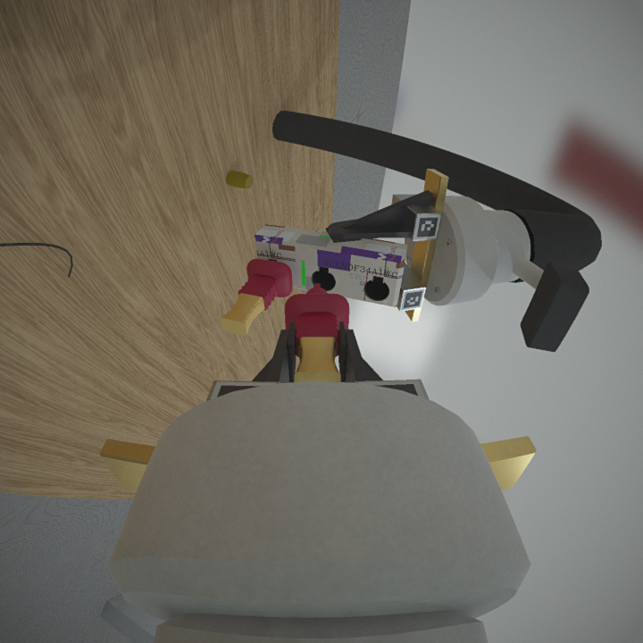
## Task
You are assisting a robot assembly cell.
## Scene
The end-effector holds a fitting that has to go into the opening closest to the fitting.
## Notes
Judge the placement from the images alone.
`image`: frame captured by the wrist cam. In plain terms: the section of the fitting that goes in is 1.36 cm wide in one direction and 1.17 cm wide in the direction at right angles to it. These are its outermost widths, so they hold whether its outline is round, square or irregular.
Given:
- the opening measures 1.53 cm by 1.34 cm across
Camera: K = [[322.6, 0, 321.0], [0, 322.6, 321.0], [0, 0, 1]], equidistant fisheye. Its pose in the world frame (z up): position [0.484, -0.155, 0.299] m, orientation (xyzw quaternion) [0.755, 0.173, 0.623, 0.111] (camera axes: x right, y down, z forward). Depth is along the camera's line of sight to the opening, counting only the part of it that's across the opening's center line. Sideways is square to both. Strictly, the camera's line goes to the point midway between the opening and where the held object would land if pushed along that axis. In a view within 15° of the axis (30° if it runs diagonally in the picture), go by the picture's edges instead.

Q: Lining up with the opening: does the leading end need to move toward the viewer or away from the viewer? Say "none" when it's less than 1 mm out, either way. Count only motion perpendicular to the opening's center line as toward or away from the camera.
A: Away
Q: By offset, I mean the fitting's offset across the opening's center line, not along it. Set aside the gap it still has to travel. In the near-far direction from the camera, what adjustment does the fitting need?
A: Move it farther from the camera.
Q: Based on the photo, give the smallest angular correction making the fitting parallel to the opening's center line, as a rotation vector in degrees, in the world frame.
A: [12, -9, 16]
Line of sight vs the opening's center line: 37°
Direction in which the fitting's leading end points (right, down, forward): [-0.01, -0.47, 0.88]
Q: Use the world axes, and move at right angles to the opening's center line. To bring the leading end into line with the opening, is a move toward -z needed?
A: Yes
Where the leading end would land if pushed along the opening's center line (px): [330, 271]
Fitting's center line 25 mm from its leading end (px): [317, 321]
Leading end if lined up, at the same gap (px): [309, 306]
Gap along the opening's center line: 25 mm
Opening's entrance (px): [323, 280]
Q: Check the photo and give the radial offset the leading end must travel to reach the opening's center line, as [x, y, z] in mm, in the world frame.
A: [5.1, -5.2, -2.9]
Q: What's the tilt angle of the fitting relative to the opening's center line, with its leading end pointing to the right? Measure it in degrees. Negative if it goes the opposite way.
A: -11
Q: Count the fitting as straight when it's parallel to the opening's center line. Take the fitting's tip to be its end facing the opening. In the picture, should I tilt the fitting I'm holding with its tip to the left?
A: No
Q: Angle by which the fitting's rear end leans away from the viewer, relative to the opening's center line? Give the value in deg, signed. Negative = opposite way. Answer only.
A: -19
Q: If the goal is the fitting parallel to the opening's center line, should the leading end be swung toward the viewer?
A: Yes
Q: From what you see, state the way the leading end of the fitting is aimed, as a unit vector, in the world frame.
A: [0.80, 0.47, -0.37]
